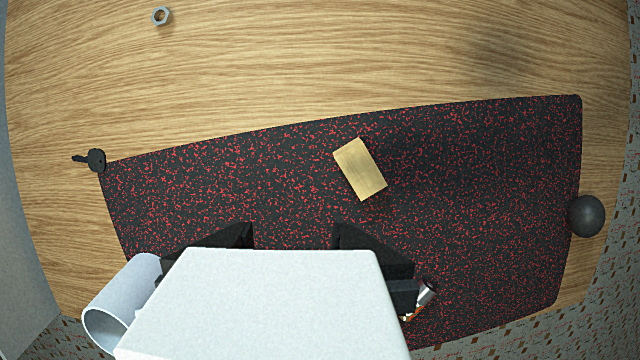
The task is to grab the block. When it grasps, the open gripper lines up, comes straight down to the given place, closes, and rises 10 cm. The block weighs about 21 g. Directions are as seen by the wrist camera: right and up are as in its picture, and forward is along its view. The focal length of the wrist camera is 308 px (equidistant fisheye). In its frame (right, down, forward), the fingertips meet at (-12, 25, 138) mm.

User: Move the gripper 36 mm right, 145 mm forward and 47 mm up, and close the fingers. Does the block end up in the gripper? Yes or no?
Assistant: No

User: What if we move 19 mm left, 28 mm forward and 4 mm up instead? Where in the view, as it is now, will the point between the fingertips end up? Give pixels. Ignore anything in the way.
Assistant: (261, 218)

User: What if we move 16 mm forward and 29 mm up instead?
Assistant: (295, 171)
